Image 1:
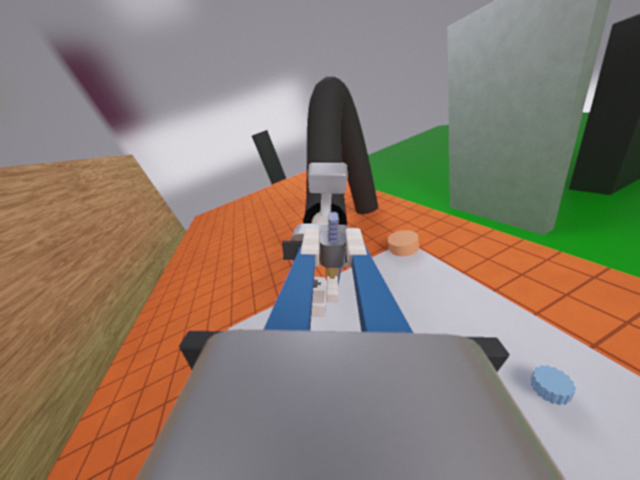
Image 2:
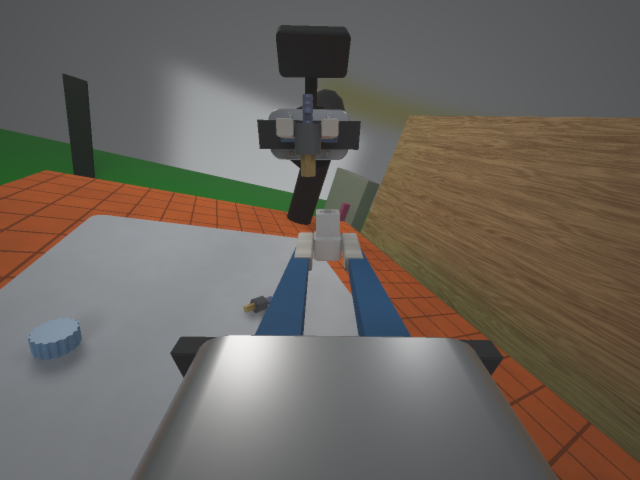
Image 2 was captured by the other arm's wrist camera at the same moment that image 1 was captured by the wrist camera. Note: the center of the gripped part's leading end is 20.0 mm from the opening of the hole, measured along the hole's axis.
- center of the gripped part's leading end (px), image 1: (331,275)
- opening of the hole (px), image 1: (315,283)
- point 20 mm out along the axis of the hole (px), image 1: (314,263)
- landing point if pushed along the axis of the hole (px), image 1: (330,296)
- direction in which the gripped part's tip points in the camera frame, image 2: [-0.01, 0.92, 0.40]
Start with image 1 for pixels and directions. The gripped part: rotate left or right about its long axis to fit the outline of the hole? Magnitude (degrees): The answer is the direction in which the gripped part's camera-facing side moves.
Can't tell exactly from this view: probably between 20° left and 9° right. I'd look again from closer, or from another side.
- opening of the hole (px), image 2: (327,211)
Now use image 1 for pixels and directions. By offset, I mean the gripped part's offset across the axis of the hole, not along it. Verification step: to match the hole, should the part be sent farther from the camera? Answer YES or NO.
YES
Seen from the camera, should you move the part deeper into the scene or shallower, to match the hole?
Deeper
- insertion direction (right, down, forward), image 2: [0.00, 0.93, 0.36]
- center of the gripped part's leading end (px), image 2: (308,175)
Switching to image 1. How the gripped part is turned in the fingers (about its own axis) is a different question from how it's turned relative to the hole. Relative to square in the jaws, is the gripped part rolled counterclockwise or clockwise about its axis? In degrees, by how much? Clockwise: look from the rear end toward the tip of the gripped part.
Can't tell exactly from this view: probably between 13° clockwise and 15° counterclockwise. A closer look or another angle would help.
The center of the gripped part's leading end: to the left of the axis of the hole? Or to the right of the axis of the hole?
right
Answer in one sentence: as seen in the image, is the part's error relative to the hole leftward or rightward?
Its error is rightward.
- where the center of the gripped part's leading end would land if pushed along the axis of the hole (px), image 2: (308,207)
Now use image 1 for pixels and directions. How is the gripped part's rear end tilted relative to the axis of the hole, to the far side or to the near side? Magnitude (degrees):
3° to the far side
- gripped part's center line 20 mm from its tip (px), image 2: (307,140)
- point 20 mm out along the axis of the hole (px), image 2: (328,177)
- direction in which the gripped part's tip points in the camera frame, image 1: [0.01, 0.86, 0.51]
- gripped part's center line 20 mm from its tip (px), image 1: (332,249)
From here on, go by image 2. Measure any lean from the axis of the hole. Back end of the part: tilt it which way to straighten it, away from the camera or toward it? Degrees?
Away from the camera, 2°
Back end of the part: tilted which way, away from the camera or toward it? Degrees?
Toward the camera, 2°
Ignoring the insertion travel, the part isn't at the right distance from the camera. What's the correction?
Bring it closer to the camera.
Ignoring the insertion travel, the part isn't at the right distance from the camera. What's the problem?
It's too far from the camera.
